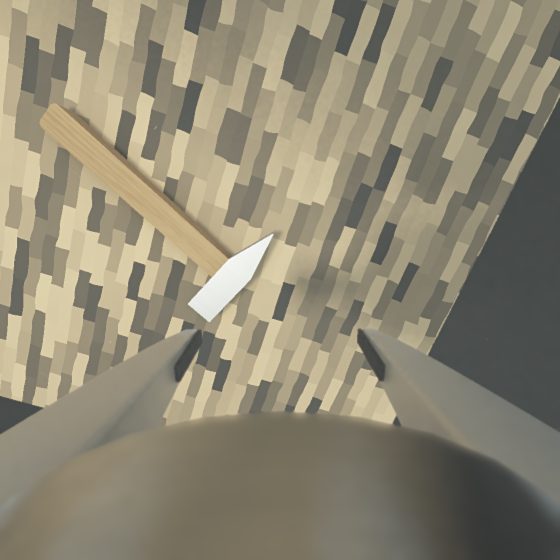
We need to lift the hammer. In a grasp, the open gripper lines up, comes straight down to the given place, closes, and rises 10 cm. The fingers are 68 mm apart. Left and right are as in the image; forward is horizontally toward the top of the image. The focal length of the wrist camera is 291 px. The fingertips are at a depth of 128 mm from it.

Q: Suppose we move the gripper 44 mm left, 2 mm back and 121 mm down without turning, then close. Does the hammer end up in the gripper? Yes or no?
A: No

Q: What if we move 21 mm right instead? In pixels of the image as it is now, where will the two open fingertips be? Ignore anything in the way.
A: (249, 335) and (404, 335)

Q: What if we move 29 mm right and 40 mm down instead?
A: (270, 305) and (388, 304)

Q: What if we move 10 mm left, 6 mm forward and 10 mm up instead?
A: (170, 332) and (339, 331)

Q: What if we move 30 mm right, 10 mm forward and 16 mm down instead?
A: (270, 302) and (411, 301)

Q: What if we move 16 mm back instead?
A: (204, 368) and (354, 368)

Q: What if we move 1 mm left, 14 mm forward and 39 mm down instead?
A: (216, 281) and (338, 281)

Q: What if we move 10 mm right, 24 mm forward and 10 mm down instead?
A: (226, 277) and (376, 277)

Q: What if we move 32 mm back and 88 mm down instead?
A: (234, 324) and (324, 323)
